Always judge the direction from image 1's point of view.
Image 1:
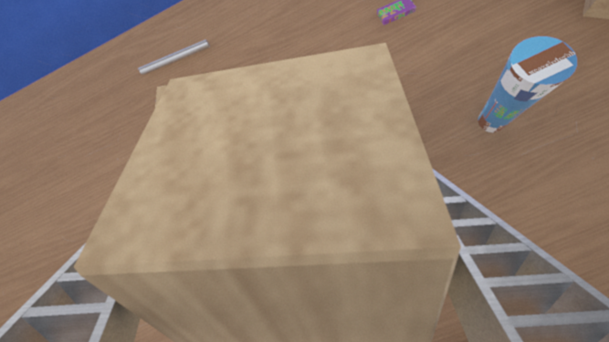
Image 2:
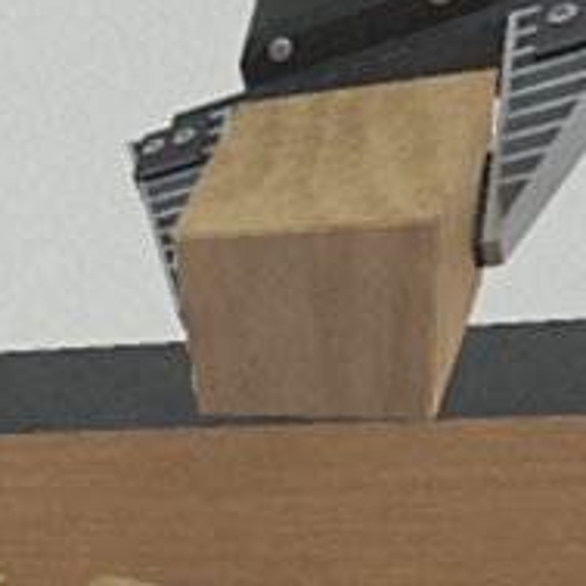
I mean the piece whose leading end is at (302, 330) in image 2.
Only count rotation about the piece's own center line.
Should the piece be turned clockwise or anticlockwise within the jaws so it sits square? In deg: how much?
clockwise, 9 deg
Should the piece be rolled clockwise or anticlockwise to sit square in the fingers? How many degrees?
clockwise, 9 deg
